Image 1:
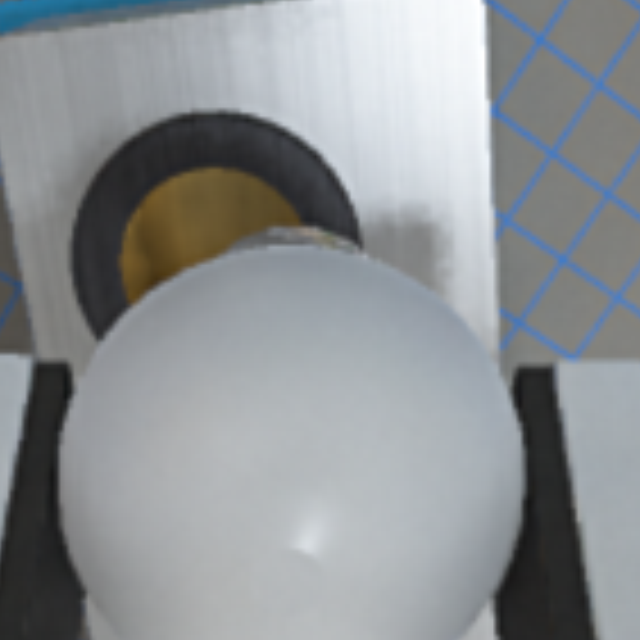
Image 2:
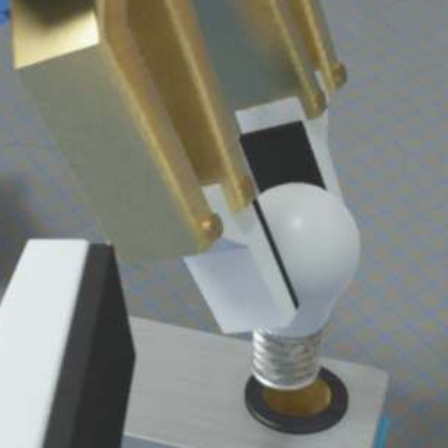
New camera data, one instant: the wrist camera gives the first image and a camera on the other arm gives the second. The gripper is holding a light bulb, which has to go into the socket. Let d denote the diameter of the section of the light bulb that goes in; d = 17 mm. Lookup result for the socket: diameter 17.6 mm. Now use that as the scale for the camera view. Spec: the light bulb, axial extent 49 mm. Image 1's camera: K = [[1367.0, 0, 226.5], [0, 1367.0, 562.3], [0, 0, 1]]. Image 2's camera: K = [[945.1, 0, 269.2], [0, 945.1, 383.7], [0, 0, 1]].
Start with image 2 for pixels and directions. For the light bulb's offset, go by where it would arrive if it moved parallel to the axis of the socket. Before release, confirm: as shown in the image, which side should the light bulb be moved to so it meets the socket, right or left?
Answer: Right

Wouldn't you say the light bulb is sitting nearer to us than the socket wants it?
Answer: Yes

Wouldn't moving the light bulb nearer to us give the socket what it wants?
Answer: No
